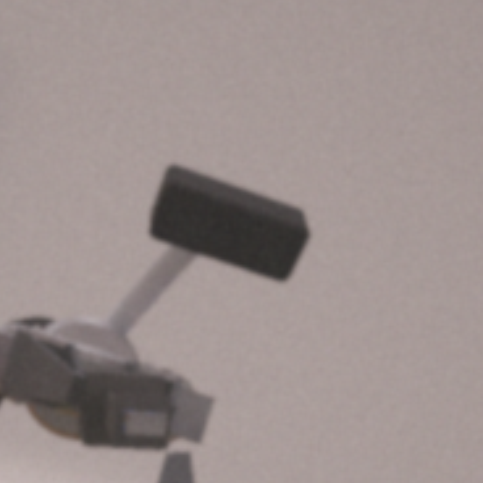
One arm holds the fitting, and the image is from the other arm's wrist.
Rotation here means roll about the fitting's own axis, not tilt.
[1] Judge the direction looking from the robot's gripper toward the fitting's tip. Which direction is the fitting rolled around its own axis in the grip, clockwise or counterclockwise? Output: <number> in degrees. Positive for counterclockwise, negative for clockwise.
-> -13

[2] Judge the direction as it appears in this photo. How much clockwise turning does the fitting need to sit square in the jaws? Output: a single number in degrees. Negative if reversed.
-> 13
